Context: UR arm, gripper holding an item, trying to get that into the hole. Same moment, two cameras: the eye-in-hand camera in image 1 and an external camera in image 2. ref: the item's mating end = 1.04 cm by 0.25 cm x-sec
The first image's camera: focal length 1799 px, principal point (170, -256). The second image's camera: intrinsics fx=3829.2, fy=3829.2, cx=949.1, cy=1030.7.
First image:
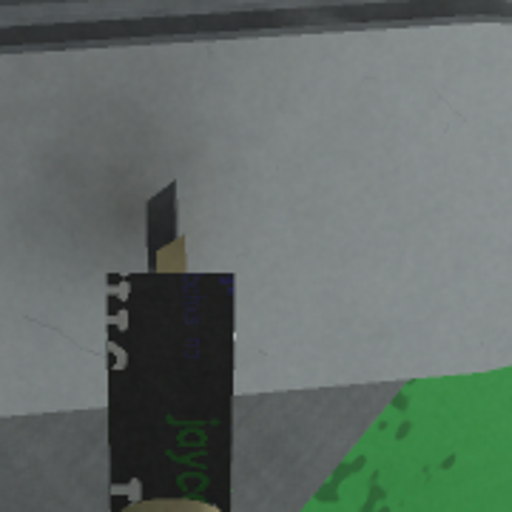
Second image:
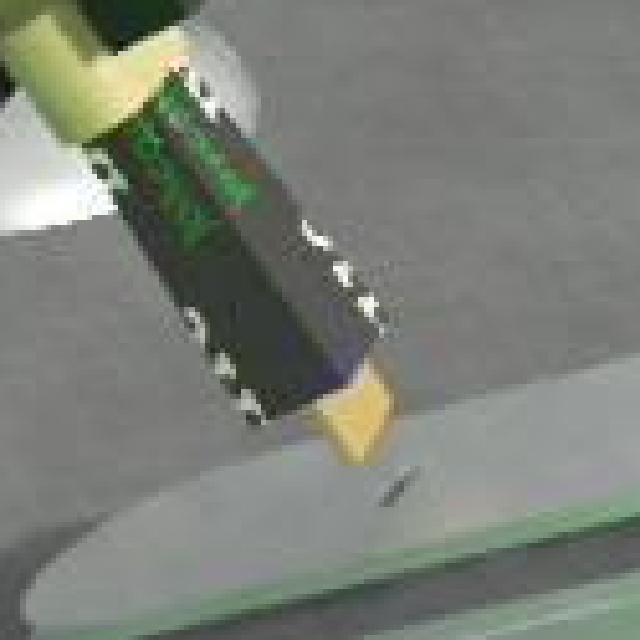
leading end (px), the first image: (170, 284)
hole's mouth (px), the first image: (162, 237)
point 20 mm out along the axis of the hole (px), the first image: (196, 354)
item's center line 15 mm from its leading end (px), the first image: (170, 397)
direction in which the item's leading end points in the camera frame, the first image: [0.00, -0.31, 0.95]
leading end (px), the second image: (365, 437)
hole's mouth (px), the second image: (397, 485)
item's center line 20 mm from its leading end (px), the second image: (234, 248)
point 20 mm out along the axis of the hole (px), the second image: (304, 278)
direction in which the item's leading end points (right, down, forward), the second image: [0.48, 0.72, 0.50]
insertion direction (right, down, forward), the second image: [0.34, 0.82, 0.46]
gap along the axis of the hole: 5.5 mm
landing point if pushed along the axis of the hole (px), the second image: (391, 493)
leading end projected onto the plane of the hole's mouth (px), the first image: (162, 254)

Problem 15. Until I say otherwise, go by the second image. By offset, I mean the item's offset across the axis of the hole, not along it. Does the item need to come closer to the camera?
No.

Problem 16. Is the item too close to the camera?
Yes.

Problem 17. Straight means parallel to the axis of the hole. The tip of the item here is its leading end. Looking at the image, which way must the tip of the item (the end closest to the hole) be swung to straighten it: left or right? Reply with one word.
left

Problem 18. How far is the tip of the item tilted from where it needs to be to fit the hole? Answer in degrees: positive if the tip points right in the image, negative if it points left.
+10.2°

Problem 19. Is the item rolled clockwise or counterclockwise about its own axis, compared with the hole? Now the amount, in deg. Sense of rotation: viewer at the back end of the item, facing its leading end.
0.6° clockwise

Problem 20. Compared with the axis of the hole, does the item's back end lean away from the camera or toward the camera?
toward

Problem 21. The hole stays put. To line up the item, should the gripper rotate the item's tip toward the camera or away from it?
Rotate the tip 2.0° toward the camera.
